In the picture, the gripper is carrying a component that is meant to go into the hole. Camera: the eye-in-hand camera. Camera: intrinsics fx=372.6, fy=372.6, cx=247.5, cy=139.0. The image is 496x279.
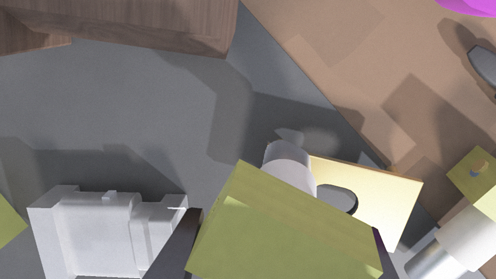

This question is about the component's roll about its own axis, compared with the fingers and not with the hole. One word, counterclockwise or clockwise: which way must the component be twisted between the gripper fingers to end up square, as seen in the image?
counterclockwise
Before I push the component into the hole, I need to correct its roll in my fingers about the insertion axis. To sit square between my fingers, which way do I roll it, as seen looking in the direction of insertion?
Counterclockwise
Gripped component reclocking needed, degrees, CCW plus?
+25°
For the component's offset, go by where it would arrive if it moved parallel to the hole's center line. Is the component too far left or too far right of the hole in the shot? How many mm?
Left, 15.3 mm
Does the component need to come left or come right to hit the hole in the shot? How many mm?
Right, 15.3 mm
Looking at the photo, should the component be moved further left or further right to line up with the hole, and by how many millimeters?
Further right, 15.3 mm
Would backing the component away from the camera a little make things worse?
No
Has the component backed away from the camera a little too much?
No
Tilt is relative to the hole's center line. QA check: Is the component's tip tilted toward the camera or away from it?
The tip is tilted 6° toward the camera.
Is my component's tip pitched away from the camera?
No.
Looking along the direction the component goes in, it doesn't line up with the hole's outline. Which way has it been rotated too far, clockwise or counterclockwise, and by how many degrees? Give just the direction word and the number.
clockwise 15
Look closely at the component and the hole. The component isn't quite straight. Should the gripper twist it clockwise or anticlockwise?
anticlockwise
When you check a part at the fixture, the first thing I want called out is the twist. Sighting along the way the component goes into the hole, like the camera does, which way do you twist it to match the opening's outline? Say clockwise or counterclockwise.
counterclockwise
